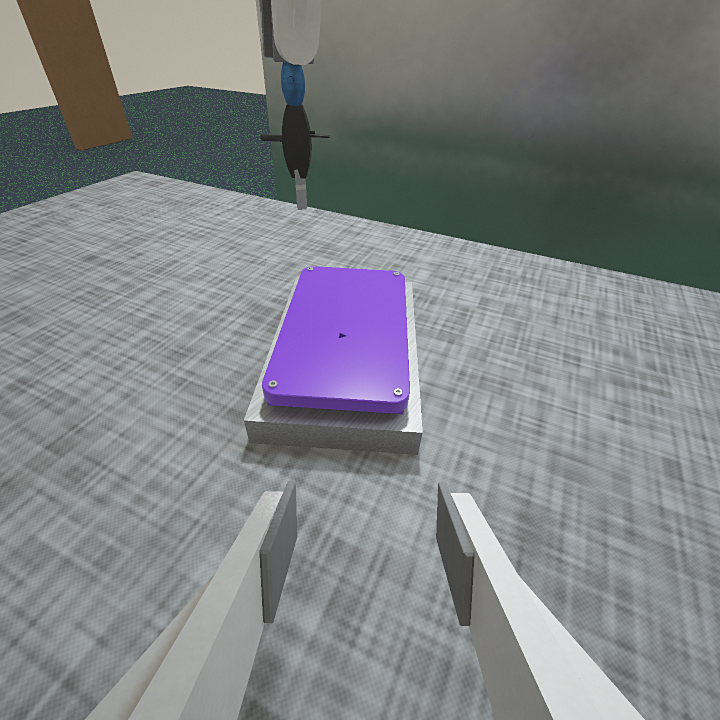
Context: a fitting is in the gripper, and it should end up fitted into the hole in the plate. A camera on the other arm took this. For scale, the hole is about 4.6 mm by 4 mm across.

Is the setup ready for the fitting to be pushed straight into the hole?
No. Shift the fitting 15.8 mm right and 9.1 mm to the far side. Then slide it straight in.
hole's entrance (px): [341, 335]
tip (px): [301, 208]
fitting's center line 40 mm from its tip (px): [292, 80]
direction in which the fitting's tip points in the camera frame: [-0.03, 0.75, 0.66]
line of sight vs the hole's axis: 52 degrees
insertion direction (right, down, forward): [-0.03, 0.75, 0.66]
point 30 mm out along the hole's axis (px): [341, 284]
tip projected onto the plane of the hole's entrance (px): [310, 347]
